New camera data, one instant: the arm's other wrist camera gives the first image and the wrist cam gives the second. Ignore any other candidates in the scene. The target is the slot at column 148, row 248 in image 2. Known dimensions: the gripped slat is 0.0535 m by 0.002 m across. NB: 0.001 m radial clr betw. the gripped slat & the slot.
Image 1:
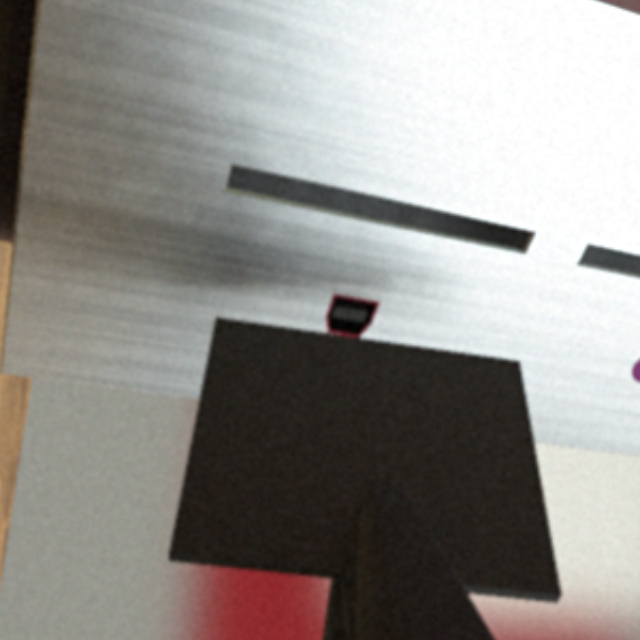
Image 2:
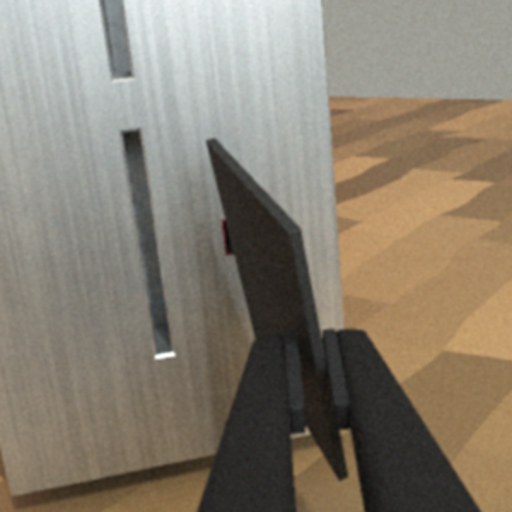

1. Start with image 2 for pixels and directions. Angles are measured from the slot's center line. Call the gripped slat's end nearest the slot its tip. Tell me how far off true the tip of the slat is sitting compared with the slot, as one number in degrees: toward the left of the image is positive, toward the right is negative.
8°
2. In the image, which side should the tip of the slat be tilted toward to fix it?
Right
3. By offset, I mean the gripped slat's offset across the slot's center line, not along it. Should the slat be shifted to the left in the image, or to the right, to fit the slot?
It should be shifted to the left.
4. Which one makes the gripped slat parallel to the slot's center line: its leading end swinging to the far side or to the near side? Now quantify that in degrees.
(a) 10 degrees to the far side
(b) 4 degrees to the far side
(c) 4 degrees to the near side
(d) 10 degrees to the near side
a
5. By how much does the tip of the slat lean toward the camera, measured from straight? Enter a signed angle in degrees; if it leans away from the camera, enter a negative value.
10°
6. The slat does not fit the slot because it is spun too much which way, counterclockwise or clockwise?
counterclockwise
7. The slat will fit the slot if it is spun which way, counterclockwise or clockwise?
clockwise
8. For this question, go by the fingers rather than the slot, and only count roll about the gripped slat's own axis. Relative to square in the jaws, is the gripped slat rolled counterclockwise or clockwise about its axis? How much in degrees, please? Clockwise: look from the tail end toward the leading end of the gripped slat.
8 degrees counterclockwise
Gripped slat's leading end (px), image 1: (370, 342)
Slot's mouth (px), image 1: (388, 212)
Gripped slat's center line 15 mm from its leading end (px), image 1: (370, 404)
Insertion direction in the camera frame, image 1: [-0.19, -0.61, 0.77]
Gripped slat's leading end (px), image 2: (236, 248)
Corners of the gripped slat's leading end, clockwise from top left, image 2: (205, 141), (214, 138), (263, 339), (255, 342)
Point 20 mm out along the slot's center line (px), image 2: (150, 278)
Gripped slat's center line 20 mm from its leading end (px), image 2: (266, 290)
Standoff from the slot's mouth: 11.5 mm
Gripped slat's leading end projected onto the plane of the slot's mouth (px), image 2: (230, 233)
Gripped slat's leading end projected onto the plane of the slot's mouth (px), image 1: (358, 306)
